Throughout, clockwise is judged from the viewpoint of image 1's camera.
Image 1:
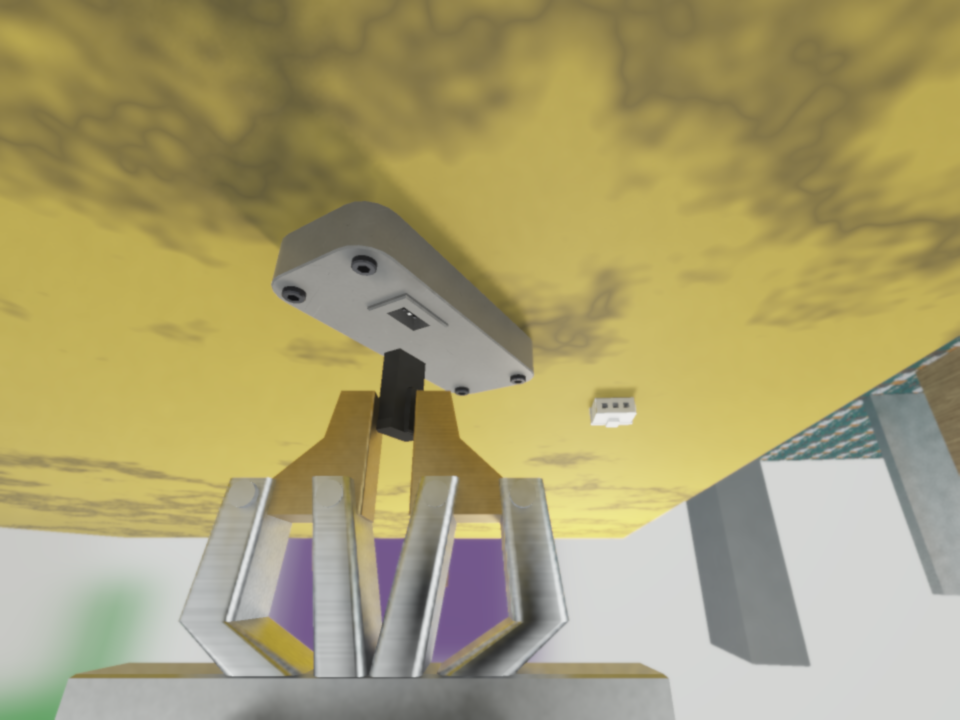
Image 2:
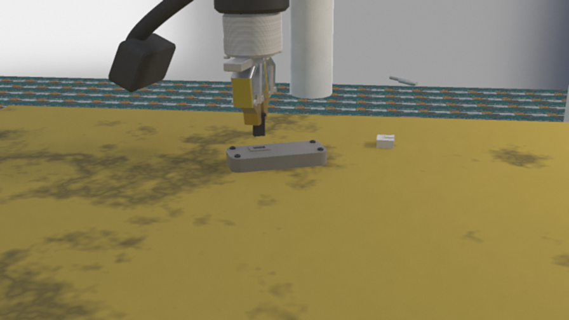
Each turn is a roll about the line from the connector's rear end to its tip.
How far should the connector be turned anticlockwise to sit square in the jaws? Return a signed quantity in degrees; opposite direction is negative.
-31
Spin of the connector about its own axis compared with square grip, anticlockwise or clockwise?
anticlockwise
